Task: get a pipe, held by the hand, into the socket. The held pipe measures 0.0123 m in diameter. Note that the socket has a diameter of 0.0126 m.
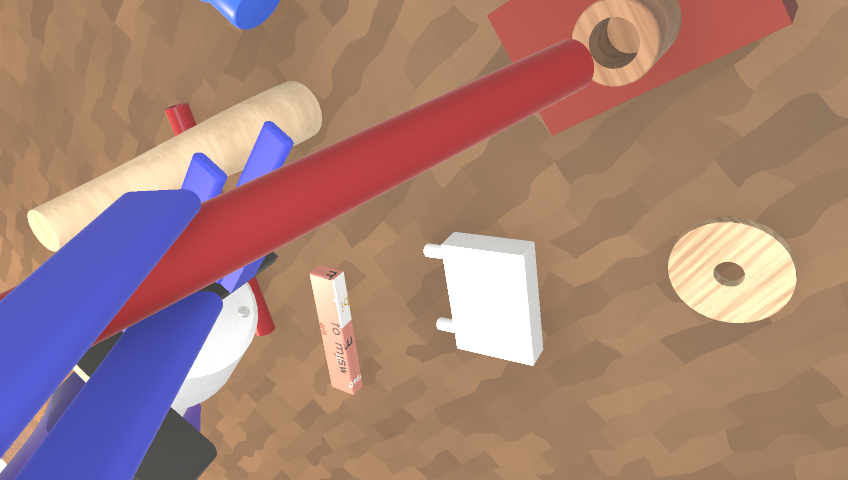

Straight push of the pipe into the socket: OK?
No. Tilt the pipe's rear end 17.9° right and 6.1° toward the top of the picture, pivoting on its tip. Shift the pipe 0.006 m right and 0.003 m toward the top of the picture. Then slide it straight in.
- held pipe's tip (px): [572, 64]
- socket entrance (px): [613, 43]
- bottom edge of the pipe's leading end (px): [570, 89]
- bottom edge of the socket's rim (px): [609, 68]
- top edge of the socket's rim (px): [617, 17]
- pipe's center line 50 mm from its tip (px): [415, 141]
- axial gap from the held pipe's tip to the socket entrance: 0.014 m
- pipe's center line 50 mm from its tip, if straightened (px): [481, 135]
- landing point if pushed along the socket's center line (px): [589, 51]
